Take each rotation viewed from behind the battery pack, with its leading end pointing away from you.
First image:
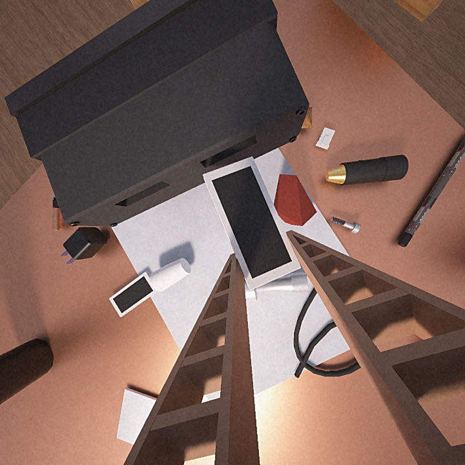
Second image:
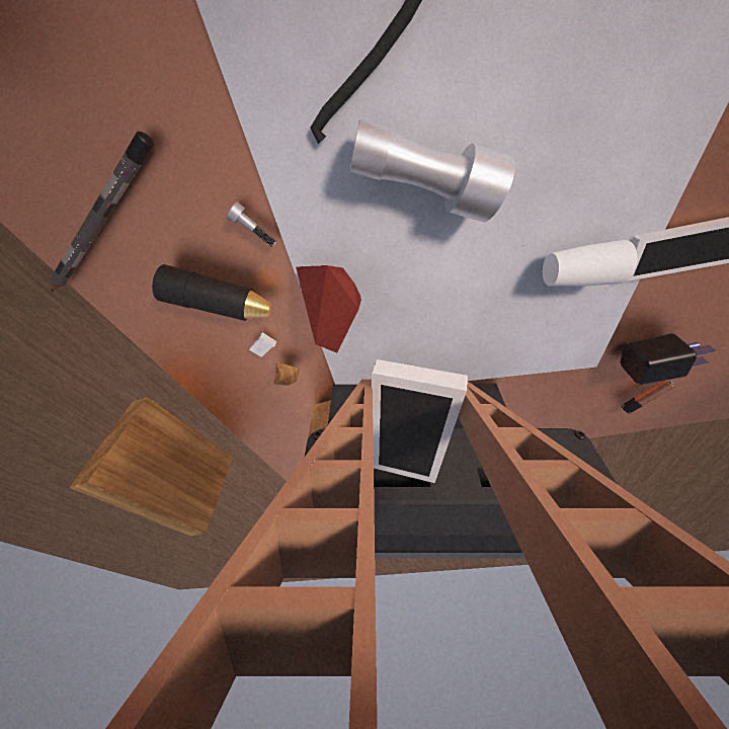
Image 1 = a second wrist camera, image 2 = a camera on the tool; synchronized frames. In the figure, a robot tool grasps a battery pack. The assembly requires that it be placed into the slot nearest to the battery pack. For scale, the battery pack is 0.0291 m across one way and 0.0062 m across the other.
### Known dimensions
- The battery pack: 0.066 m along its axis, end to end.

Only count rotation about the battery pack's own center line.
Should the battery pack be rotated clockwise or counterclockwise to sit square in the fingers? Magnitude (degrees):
Counterclockwise, 15°
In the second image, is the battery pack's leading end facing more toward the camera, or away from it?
Away
